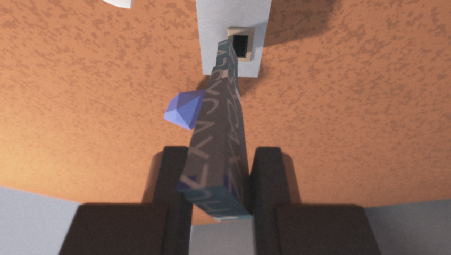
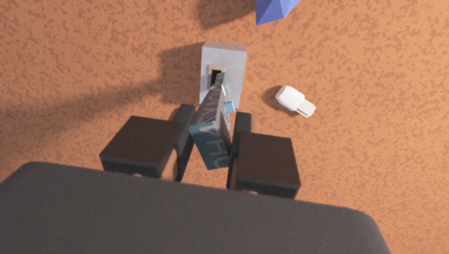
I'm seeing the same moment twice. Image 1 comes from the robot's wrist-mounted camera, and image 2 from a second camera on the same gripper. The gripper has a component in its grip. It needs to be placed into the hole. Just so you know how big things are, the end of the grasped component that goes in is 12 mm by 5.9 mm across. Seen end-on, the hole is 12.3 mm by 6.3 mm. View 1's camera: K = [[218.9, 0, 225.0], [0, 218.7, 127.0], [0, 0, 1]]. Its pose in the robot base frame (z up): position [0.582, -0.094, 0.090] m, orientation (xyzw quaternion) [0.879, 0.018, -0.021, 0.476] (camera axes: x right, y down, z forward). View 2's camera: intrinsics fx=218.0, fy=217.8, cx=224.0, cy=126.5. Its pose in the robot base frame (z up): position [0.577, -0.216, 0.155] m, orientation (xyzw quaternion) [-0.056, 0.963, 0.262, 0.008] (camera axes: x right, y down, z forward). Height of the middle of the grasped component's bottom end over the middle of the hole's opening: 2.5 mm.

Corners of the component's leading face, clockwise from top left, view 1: (218, 42), (229, 38), (237, 58), (227, 61)
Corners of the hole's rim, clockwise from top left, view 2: (212, 70), (220, 71), (219, 86), (211, 85)
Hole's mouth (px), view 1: (239, 46)
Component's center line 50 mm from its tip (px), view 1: (224, 130)
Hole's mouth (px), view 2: (215, 78)
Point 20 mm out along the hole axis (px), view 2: (213, 87)

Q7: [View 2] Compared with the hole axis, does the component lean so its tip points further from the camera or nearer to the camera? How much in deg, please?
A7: Nearer, 5 deg
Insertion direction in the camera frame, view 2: [0.05, -0.50, 0.86]

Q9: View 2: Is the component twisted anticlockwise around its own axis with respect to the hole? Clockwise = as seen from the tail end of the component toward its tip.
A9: Yes

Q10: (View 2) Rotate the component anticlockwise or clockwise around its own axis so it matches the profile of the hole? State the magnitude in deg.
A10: Clockwise, 22 deg

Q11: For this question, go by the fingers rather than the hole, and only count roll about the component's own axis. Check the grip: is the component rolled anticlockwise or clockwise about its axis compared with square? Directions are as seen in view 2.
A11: Anticlockwise
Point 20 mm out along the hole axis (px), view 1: (239, 75)
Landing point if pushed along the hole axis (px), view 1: (228, 47)
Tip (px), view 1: (228, 50)
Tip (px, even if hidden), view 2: (223, 79)
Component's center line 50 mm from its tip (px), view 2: (216, 115)

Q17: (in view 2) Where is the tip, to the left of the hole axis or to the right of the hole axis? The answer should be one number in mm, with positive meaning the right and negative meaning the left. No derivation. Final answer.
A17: 6
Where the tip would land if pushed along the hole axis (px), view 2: (223, 78)
